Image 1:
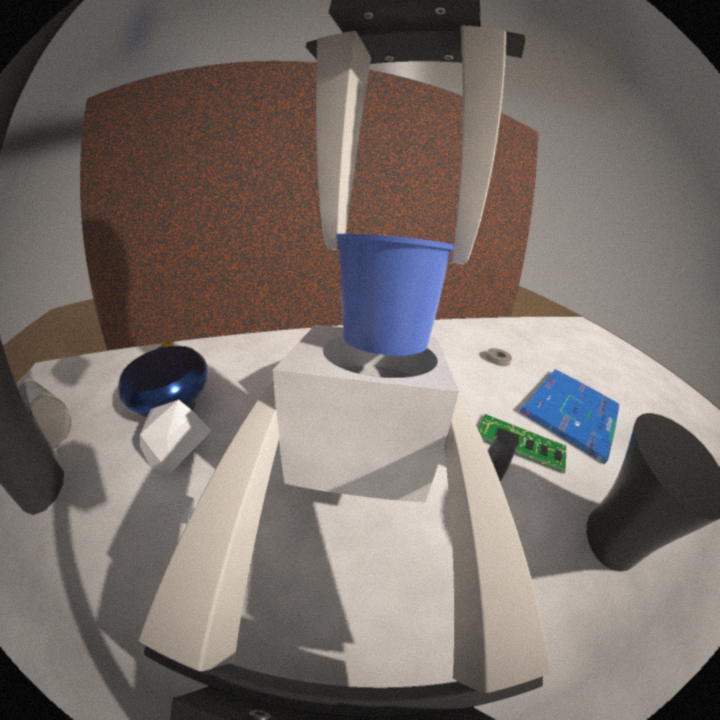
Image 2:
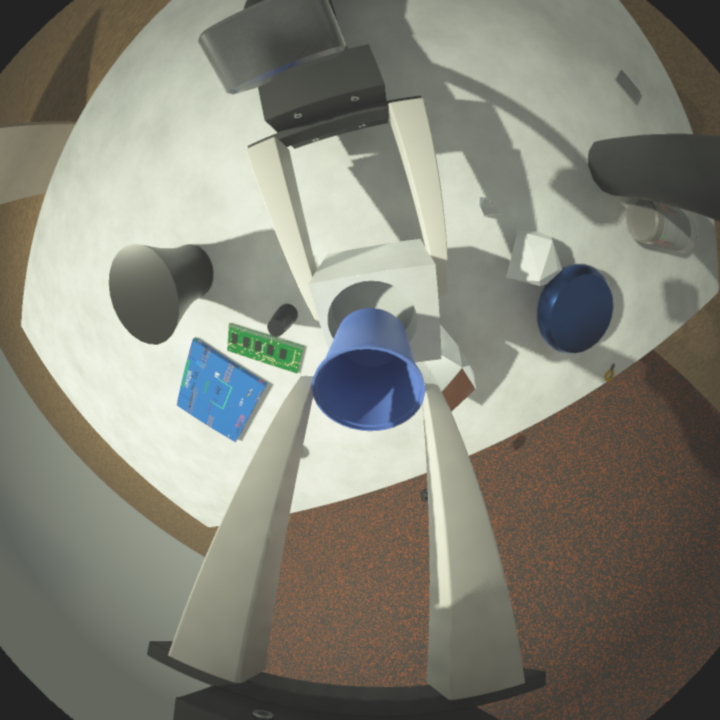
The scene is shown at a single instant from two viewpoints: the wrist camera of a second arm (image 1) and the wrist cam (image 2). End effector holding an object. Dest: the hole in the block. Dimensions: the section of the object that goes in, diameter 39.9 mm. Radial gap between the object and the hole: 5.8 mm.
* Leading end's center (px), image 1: (385, 338)
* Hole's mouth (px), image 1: (380, 351)
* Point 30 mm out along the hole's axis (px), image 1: (387, 284)
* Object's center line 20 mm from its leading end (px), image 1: (390, 297)
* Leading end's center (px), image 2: (371, 339)
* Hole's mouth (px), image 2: (372, 323)
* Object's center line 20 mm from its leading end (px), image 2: (370, 359)
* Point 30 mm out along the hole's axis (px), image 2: (370, 353)
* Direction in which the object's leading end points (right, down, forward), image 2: [0.06, -0.59, 0.81]
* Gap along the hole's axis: 3.5 mm
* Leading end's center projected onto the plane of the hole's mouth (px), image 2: (371, 336)
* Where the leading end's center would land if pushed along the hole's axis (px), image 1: (385, 345)
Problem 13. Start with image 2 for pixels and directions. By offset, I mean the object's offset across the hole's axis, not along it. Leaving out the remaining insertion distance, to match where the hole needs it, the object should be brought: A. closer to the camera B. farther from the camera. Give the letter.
A
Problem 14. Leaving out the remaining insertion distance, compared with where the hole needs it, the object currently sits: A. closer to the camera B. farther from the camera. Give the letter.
B
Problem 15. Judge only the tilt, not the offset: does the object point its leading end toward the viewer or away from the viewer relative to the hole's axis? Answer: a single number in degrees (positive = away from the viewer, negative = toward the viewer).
1
